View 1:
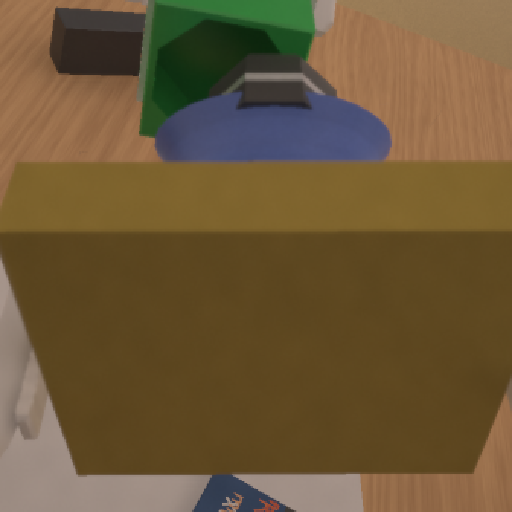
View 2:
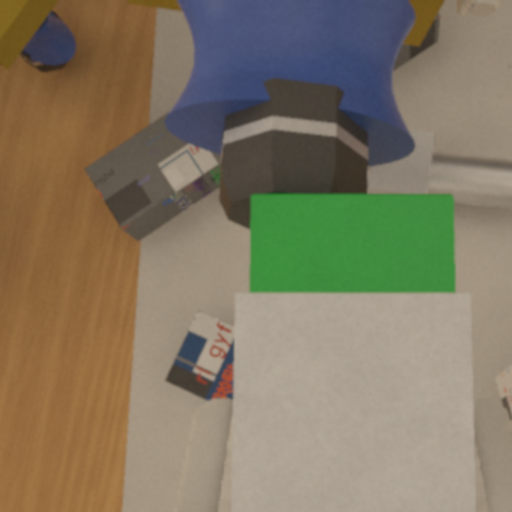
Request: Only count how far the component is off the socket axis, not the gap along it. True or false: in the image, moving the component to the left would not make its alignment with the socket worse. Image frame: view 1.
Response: True
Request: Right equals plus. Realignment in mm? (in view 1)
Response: -8.1 mm
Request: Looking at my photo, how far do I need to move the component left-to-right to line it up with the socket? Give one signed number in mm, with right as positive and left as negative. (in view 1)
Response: -8.1 mm
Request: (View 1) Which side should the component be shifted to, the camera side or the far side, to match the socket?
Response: The camera side, 2.1 mm.
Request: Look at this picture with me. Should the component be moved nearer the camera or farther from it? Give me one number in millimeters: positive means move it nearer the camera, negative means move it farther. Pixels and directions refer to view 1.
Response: +2.1 mm
